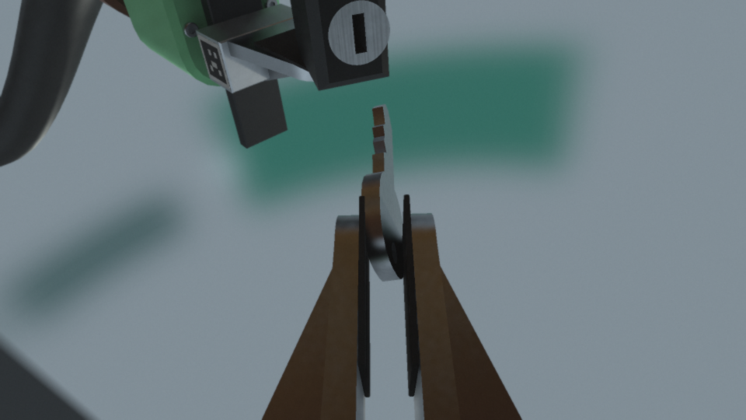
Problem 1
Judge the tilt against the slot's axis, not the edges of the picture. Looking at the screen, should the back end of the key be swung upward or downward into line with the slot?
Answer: upward

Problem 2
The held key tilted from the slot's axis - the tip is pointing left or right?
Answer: right

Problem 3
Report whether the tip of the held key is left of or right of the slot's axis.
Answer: right

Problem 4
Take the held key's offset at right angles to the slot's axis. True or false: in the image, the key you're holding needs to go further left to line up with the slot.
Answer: True

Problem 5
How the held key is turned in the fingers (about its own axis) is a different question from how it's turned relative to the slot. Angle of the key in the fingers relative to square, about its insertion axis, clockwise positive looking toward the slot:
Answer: -14°

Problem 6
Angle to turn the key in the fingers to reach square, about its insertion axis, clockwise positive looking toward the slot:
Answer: +14°

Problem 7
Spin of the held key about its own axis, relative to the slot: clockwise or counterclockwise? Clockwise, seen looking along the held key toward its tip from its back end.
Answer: counterclockwise

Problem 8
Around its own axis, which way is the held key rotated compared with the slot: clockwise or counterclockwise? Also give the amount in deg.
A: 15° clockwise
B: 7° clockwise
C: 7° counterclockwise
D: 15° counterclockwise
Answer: D

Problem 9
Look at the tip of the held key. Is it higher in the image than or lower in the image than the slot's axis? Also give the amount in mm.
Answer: 12.6 mm lower

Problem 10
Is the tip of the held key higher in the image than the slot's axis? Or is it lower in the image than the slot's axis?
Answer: lower
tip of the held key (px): (381, 109)
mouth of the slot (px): (359, 33)
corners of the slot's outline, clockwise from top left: (351, 14), (363, 12), (366, 51), (355, 54)
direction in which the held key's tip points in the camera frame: [-0.01, -0.84, 0.54]
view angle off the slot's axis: 24°
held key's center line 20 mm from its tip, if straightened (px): (414, 154)
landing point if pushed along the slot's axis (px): (365, 85)
